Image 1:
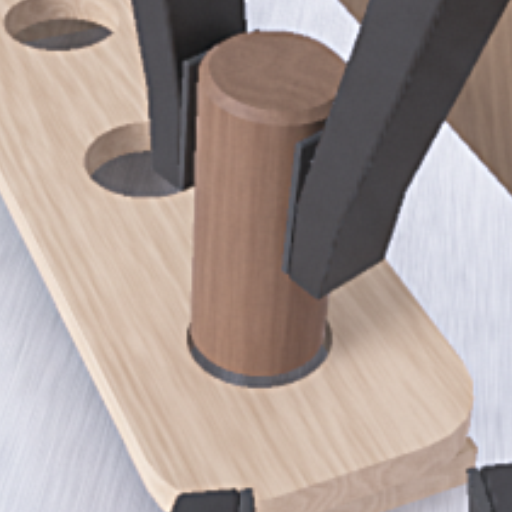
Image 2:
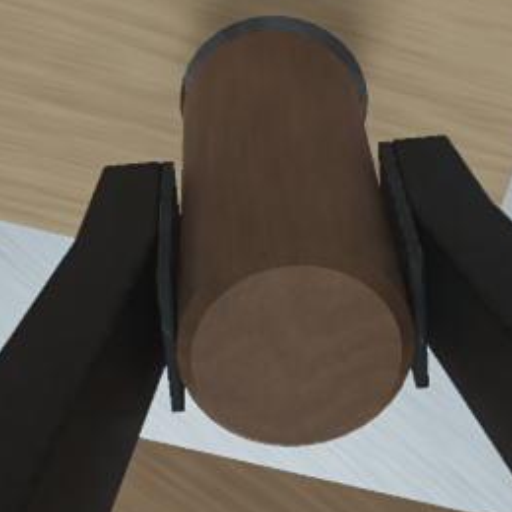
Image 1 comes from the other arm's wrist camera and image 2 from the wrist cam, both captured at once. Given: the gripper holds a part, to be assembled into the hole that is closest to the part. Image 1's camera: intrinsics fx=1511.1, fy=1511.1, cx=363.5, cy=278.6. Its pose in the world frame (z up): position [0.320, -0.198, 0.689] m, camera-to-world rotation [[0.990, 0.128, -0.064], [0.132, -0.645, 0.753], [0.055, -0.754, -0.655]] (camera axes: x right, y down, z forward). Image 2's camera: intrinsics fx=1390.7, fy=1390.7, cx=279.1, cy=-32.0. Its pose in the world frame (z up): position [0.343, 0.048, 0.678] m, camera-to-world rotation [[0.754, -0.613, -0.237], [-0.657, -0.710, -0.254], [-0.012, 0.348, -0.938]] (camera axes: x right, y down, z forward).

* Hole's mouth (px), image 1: [259, 336]
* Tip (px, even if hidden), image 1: [257, 332]
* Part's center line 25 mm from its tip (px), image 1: [265, 223]
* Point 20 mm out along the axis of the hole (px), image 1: [260, 247]
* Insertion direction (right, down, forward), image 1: [-0.06, 0.75, 0.65]
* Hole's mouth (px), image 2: [273, 102]
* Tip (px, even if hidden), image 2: [270, 106]
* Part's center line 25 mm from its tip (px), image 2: [280, 200]
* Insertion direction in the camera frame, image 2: [0.01, -0.35, 0.94]
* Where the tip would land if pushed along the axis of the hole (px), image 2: [270, 104]
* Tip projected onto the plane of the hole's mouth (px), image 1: [257, 335]

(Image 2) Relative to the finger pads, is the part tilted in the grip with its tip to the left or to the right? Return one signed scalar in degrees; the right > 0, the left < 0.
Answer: 0

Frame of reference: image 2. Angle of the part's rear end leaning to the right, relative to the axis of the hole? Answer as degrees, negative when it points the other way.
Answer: +4

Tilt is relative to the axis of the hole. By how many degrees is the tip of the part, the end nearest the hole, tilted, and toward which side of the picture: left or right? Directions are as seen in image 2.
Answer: 4° to the left
